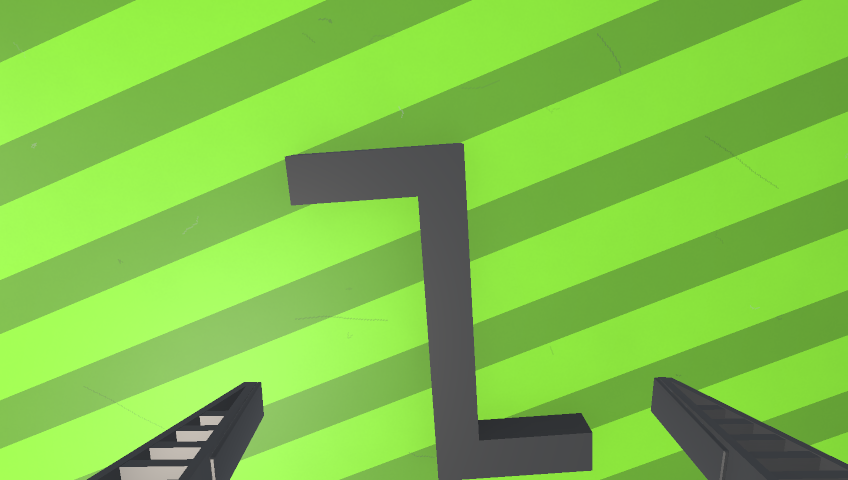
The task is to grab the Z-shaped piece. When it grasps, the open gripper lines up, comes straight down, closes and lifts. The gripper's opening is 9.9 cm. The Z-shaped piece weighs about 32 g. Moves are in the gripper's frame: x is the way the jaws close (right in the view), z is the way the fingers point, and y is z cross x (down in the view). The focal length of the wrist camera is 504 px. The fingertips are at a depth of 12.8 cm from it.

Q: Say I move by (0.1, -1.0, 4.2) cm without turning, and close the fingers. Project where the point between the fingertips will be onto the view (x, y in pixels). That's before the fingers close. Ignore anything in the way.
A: (449, 304)

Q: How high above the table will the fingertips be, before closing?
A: 0.8 cm

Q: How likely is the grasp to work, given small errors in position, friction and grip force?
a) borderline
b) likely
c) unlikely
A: b
